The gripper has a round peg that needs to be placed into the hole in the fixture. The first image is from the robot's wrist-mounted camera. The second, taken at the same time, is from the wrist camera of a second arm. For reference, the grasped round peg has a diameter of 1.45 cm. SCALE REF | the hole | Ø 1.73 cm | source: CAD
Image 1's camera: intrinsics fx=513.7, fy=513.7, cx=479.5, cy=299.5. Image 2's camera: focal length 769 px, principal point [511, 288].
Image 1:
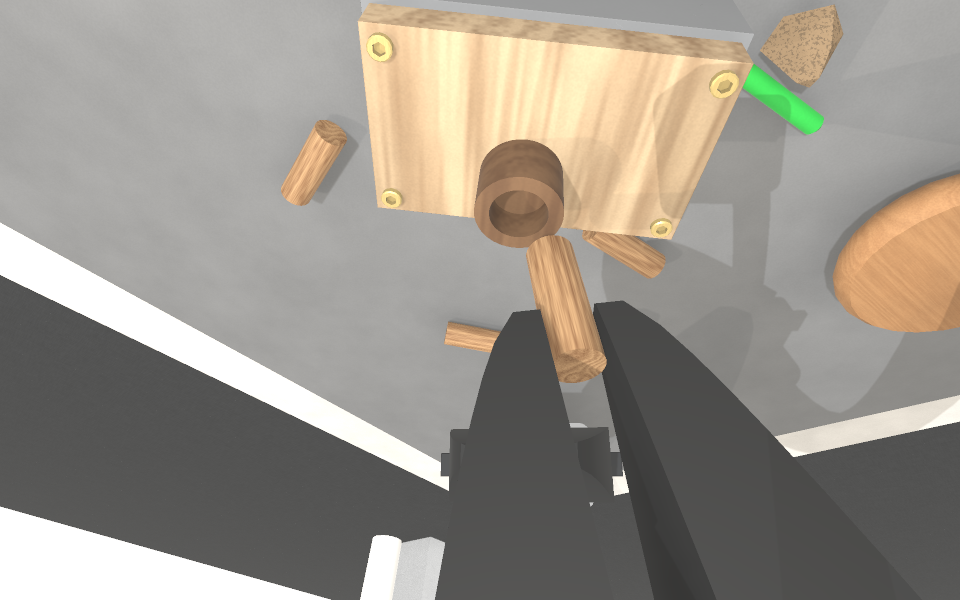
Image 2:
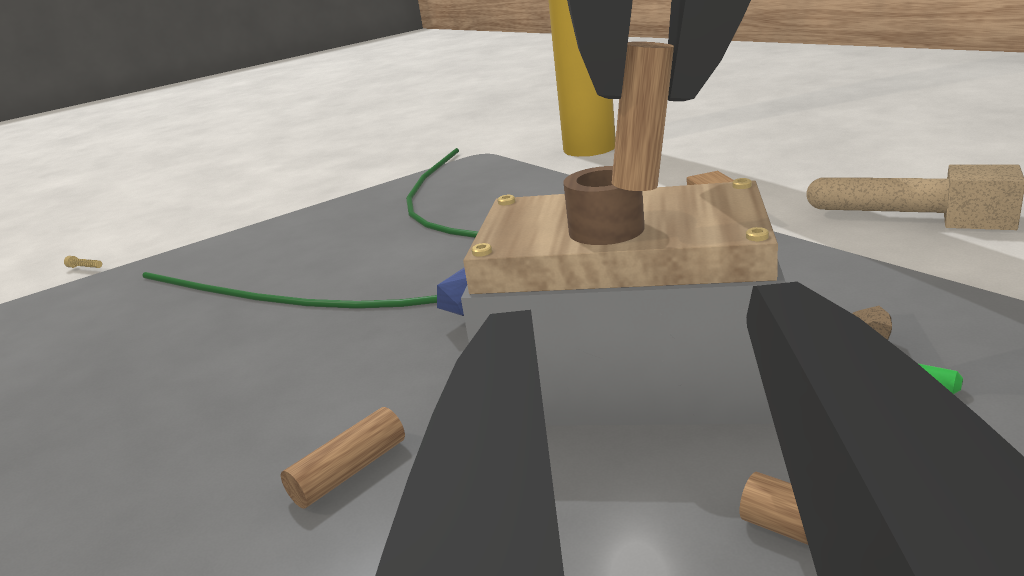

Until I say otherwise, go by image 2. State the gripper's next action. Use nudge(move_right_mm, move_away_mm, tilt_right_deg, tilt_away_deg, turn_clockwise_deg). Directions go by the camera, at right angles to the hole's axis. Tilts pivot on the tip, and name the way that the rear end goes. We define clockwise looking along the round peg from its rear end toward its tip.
nudge(-10.3, 13.3, -9, -2, 0)
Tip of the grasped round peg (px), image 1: [549, 253]
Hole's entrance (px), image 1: [518, 214]
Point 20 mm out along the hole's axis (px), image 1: [515, 263]
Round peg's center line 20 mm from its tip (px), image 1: [561, 301]
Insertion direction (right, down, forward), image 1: [0.09, -0.75, 0.66]
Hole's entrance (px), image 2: [602, 178]
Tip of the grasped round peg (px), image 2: [634, 184]
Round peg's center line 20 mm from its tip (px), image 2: [641, 121]
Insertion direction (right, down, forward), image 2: [0.13, 0.89, 0.43]
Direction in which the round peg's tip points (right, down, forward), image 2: [-0.03, 0.91, 0.41]
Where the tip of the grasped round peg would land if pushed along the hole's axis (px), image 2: [634, 188]
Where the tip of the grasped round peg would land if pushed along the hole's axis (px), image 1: [549, 250]
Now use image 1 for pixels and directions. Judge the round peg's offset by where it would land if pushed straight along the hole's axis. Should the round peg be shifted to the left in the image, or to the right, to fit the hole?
It should be shifted to the left.
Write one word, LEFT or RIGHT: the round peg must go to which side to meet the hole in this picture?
LEFT
